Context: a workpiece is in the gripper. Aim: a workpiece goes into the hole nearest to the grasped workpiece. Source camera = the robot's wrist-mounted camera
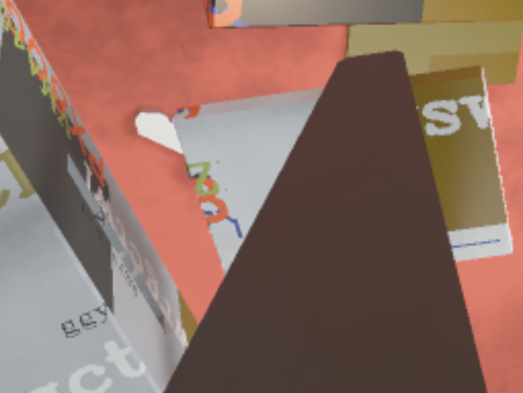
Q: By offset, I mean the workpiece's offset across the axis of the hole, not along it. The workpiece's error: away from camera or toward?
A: Toward the camera.

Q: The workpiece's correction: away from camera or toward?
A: Away from the camera.

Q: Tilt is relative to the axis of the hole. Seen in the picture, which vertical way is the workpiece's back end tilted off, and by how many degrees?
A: Down, 16°

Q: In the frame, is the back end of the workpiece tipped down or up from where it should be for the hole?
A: down

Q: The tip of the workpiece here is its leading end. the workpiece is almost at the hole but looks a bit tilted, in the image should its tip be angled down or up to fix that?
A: its tip should be angled down.

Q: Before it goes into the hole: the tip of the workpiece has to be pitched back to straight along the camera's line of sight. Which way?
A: Toward the lens

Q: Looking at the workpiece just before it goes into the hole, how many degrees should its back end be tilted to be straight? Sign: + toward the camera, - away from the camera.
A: -10°

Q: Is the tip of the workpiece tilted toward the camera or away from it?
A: away
